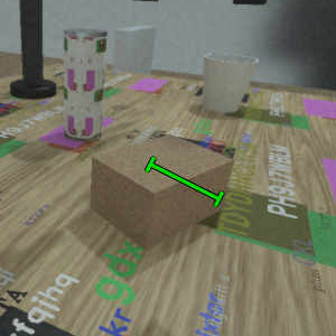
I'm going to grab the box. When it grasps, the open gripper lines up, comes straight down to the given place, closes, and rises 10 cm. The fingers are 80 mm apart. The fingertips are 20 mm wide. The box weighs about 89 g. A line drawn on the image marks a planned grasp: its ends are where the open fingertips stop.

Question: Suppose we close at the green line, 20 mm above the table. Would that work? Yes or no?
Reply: Yes
